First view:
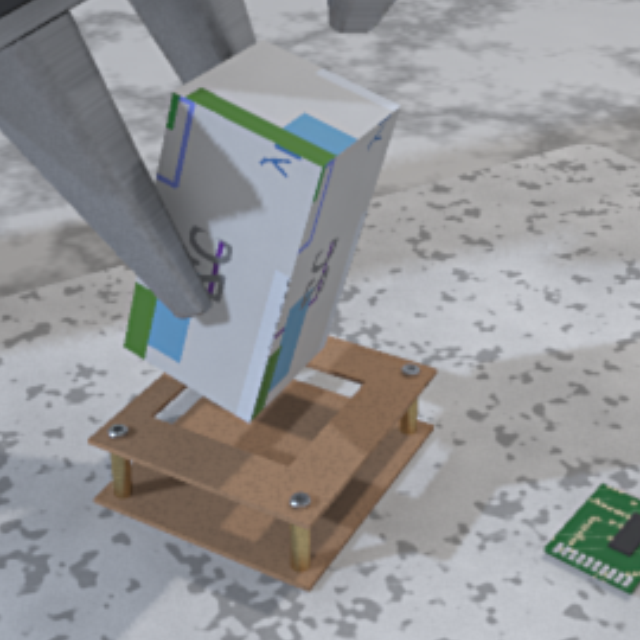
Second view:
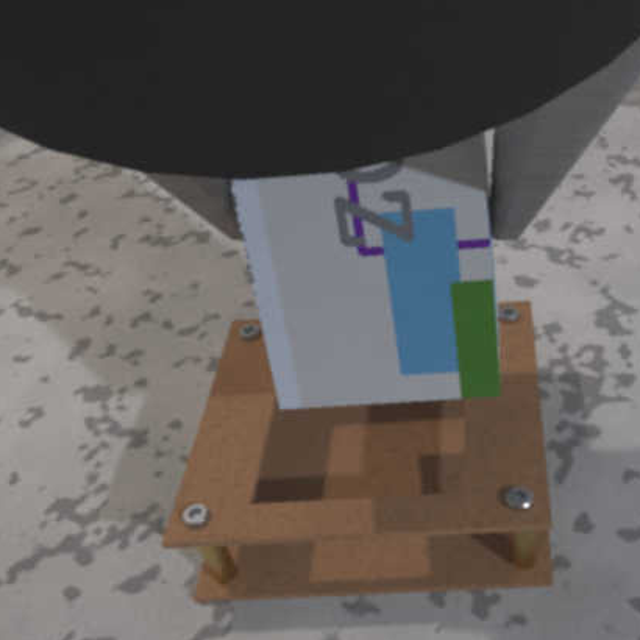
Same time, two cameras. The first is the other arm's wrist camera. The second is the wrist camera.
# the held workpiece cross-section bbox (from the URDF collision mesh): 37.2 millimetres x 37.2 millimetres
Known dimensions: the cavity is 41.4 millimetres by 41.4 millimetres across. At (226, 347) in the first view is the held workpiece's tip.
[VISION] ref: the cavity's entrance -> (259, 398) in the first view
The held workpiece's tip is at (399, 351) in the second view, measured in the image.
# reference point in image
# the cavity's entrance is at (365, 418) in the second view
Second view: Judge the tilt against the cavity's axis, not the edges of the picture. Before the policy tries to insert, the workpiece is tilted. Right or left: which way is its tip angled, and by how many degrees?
Left, 3 degrees
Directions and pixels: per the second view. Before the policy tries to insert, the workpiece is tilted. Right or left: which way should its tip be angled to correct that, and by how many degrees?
Right, 3 degrees
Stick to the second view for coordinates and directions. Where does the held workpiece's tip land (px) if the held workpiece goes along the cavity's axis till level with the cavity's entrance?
(414, 427)
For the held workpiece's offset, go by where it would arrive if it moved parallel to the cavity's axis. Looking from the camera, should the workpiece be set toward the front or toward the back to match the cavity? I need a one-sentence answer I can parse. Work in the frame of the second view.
It should be set toward the back.
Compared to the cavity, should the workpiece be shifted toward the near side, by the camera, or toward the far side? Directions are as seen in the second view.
Toward the far side, 5 mm.
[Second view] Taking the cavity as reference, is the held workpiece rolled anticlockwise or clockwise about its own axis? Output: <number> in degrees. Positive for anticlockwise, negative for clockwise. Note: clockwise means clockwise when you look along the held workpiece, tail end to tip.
0
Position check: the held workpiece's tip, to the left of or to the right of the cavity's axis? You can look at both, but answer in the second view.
Right
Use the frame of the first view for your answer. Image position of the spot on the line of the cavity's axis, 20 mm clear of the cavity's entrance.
(258, 334)
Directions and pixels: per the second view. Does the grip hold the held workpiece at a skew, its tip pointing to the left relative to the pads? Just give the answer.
No
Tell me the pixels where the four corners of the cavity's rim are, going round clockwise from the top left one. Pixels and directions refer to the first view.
(150, 415), (235, 339), (365, 381), (289, 467)
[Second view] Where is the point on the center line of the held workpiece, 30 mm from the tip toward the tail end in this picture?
(378, 195)
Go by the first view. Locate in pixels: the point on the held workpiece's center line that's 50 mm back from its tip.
(268, 184)
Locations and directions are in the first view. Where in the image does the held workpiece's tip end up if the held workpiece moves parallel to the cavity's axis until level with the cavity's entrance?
(228, 415)
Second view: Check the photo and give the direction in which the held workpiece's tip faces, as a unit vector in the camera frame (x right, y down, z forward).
[0.09, 0.88, 0.47]
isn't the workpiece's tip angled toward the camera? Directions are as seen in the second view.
yes
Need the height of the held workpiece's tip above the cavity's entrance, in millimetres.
21 mm
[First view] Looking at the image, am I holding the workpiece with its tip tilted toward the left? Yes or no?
Yes
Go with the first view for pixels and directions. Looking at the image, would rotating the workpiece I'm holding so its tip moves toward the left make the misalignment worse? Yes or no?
Yes
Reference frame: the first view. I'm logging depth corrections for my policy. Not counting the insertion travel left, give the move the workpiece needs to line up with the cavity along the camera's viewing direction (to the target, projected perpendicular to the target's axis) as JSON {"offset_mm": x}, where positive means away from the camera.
{"offset_mm": 7}
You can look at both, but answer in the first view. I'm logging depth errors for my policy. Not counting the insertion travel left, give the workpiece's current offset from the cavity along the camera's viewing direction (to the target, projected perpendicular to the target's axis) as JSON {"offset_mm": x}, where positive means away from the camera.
{"offset_mm": -7}
